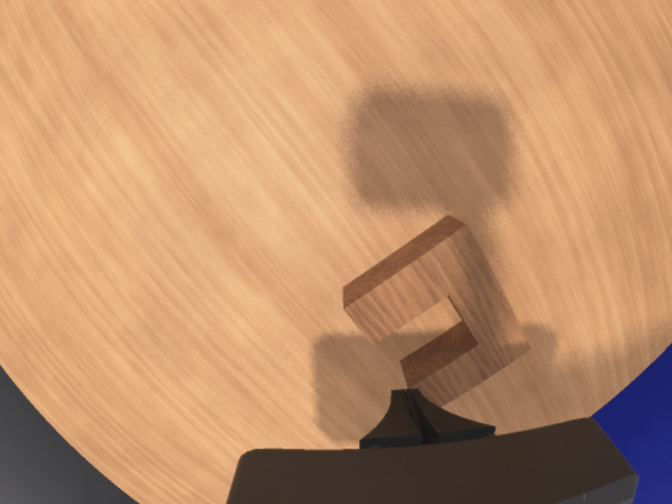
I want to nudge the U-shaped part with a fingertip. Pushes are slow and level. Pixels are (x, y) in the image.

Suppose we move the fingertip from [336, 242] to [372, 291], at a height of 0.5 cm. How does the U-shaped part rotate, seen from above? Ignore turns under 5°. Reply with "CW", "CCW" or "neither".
CCW
